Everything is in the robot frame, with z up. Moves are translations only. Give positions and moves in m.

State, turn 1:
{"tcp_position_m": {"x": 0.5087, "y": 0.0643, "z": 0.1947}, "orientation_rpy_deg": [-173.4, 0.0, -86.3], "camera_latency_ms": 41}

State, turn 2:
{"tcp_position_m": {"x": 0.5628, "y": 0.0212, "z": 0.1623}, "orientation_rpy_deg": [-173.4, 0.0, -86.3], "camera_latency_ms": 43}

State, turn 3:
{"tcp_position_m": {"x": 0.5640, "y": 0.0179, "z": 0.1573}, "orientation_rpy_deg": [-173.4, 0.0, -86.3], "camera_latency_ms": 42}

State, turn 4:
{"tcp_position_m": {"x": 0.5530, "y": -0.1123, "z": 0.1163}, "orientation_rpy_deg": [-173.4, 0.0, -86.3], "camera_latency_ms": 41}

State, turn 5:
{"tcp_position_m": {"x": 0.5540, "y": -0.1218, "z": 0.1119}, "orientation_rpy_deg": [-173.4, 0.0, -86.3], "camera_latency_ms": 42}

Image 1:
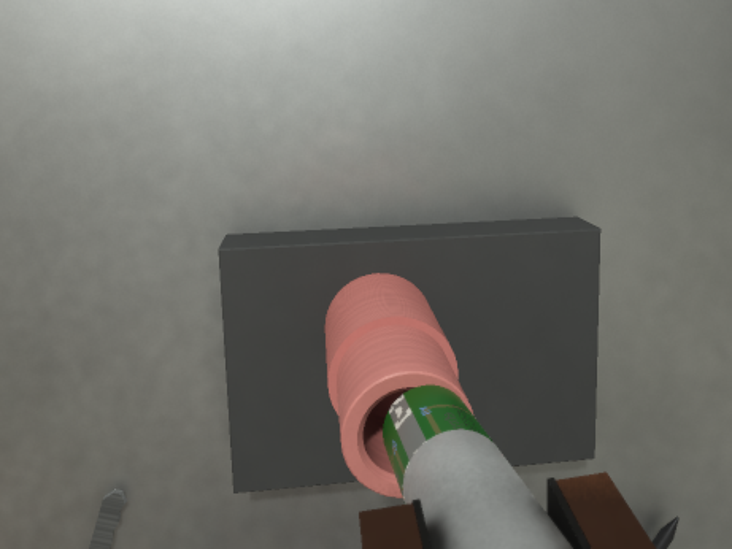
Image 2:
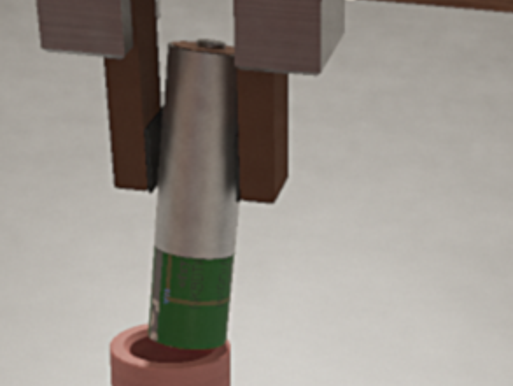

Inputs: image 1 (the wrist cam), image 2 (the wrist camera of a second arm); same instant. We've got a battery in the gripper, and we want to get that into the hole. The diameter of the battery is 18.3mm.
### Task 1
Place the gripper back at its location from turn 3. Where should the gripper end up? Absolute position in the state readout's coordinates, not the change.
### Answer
{"x": 0.5640, "y": 0.0179, "z": 0.1573}
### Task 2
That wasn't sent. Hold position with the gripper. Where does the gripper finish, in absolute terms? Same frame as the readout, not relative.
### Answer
{"x": 0.5540, "y": -0.1218, "z": 0.1119}
